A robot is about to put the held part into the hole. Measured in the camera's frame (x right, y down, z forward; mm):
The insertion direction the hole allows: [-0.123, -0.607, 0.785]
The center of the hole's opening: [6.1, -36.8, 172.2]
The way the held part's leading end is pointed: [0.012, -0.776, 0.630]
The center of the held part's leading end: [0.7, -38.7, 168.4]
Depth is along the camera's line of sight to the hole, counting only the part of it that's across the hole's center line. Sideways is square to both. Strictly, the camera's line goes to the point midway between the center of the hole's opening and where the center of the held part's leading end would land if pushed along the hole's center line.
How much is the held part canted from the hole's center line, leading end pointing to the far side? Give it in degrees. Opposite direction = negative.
-11
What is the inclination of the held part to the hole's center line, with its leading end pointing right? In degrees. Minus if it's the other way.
11
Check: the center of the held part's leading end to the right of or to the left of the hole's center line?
Left
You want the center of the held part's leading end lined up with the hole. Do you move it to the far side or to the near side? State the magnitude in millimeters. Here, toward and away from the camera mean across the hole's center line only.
Far side, 5.3 mm
